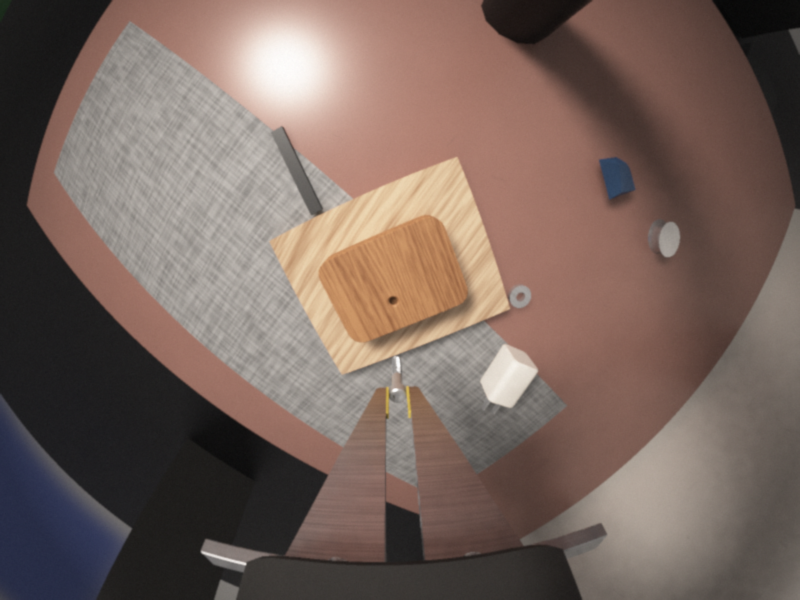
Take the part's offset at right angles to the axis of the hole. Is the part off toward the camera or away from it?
away
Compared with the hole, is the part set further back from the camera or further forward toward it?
Further back
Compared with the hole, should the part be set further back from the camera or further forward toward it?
Further forward
